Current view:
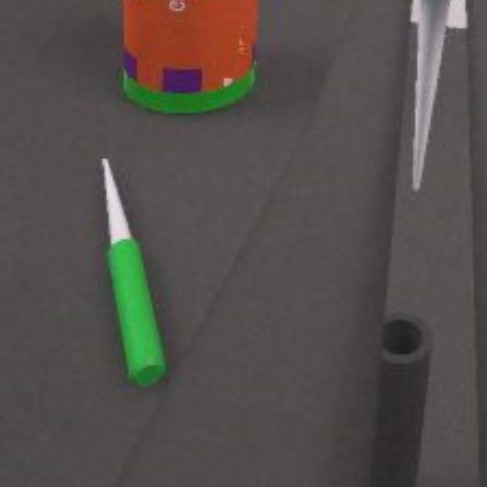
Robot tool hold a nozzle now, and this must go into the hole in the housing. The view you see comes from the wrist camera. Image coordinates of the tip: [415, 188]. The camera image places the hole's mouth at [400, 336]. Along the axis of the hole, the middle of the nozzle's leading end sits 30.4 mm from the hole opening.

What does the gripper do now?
It's lined up and straight, so push it straight in.
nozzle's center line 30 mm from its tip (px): [432, 28]
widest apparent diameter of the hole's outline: 45 px
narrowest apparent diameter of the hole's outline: 35 px
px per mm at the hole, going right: 5.6
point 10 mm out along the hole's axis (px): [405, 290]
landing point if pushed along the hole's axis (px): [401, 333]
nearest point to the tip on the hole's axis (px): [415, 190]
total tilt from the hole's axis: 0 degrees
